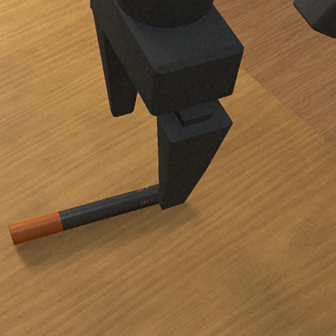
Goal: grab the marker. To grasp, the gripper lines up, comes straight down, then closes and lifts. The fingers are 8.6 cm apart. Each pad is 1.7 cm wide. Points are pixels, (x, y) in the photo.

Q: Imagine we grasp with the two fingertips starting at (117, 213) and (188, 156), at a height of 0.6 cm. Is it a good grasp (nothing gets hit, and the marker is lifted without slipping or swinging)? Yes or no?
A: No
